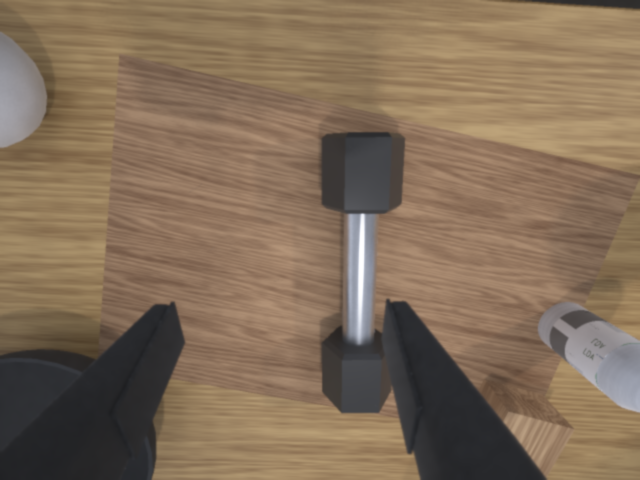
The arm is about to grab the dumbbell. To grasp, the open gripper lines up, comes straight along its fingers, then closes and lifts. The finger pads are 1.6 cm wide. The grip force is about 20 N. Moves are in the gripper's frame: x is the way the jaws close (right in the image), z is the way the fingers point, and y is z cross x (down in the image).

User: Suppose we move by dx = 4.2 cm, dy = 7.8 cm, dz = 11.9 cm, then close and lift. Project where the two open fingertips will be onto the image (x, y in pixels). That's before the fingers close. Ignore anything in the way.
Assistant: [318, 286] and [404, 285]

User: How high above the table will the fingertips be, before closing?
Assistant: 3.6 cm

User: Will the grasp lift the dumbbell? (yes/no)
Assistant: no
